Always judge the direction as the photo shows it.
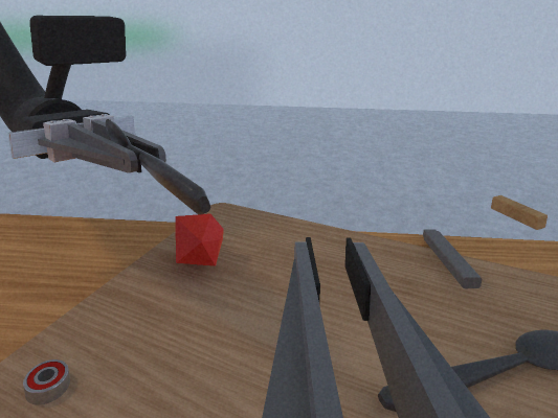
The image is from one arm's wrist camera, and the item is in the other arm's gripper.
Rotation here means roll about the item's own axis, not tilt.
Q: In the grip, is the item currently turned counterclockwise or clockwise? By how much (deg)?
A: Counterclockwise, 20°
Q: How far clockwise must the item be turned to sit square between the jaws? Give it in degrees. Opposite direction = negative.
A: 20
